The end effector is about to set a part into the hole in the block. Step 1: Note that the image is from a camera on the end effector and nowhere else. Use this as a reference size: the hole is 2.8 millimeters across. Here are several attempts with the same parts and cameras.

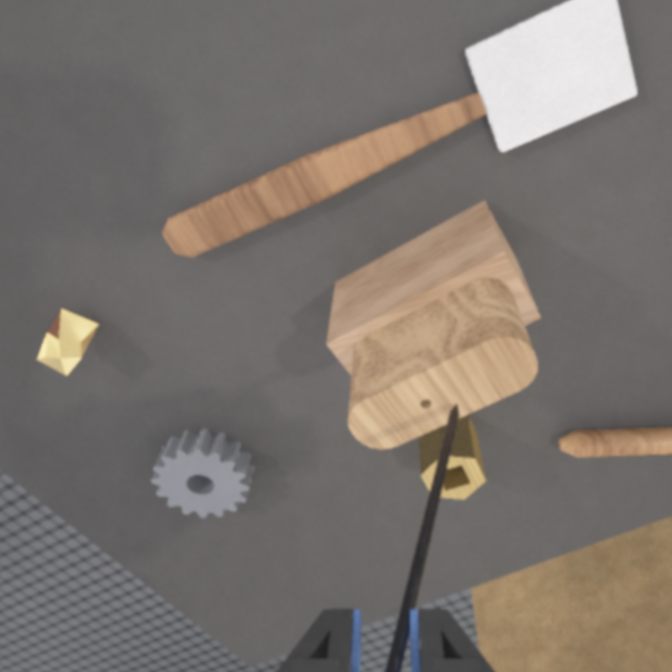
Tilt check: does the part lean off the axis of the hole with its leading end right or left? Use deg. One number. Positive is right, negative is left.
14
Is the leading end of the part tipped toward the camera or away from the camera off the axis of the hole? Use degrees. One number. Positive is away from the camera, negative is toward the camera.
2
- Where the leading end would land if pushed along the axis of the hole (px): (456, 403)

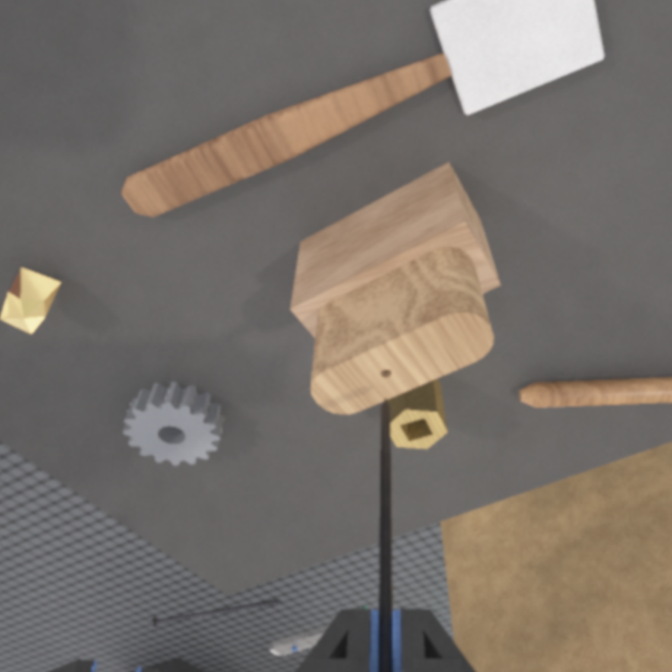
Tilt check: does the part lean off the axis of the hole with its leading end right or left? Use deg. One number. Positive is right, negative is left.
2
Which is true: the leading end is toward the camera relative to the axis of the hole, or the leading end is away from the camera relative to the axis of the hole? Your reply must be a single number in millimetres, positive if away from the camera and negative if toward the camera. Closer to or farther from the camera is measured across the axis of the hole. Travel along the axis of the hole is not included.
2.0
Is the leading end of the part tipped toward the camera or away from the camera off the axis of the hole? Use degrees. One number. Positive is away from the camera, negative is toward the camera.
7
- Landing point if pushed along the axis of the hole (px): (384, 379)

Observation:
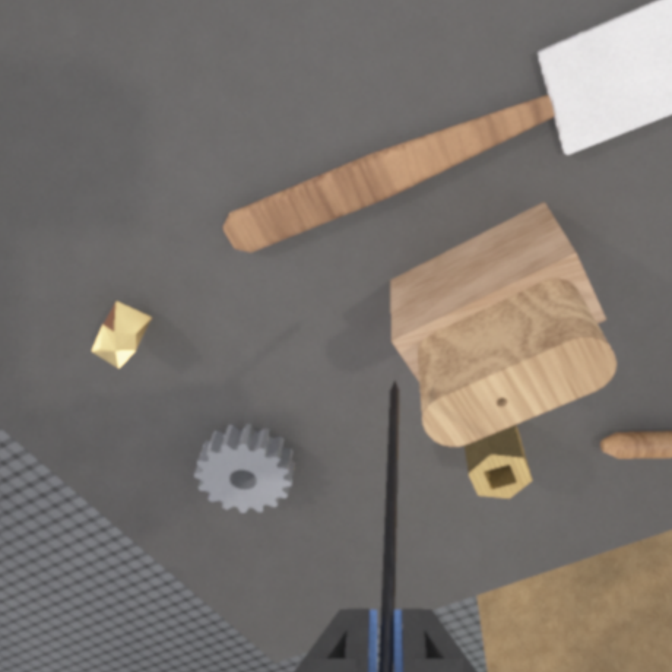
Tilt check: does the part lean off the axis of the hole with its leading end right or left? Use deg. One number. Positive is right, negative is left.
3
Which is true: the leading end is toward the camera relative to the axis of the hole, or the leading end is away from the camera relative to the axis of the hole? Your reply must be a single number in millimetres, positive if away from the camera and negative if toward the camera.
-10.7
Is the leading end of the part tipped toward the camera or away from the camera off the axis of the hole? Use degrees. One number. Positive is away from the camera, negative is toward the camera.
-5
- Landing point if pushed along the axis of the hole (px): (395, 380)

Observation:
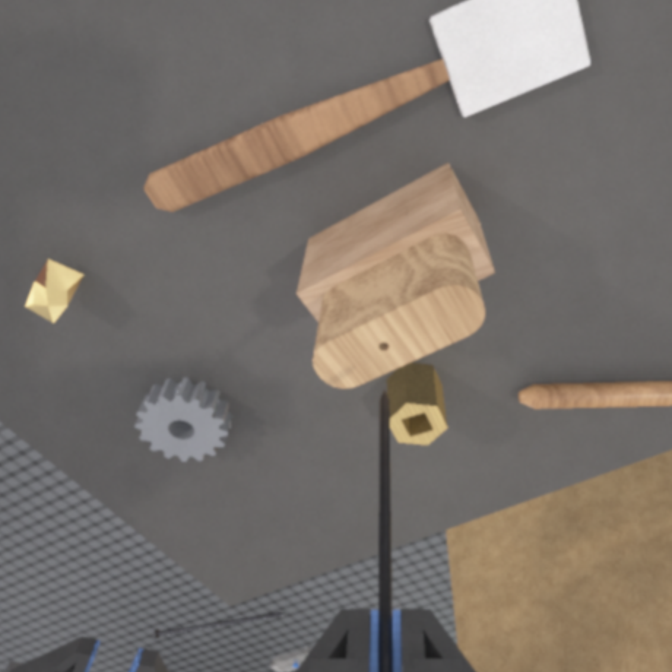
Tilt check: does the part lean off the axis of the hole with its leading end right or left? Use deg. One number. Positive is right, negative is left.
0
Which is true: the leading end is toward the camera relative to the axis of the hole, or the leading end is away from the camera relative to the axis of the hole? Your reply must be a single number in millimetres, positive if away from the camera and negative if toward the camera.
0.0
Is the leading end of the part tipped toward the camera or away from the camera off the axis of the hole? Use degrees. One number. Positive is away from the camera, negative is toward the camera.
0
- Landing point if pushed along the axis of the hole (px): (384, 346)
